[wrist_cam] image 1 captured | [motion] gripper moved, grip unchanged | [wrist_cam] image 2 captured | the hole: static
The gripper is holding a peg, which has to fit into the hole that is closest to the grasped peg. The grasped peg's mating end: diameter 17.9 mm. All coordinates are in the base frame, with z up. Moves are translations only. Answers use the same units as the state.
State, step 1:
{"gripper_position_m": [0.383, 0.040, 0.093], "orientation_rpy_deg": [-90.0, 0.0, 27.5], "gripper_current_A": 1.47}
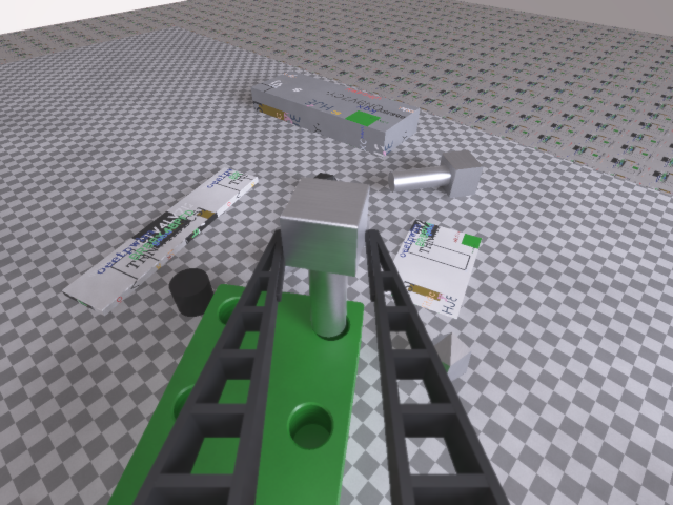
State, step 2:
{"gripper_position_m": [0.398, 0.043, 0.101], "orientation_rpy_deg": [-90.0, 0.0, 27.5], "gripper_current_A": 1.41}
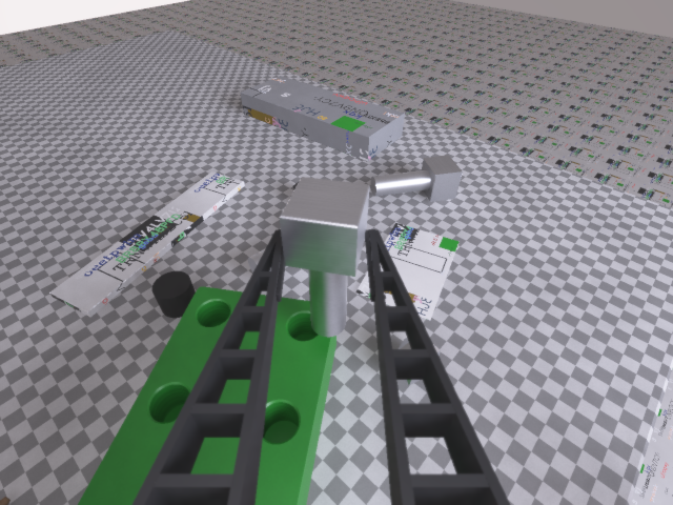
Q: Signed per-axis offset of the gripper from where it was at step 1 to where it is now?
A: [0.015, 0.003, 0.008]
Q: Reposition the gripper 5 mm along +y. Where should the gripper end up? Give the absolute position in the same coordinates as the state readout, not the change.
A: [0.398, 0.048, 0.101]
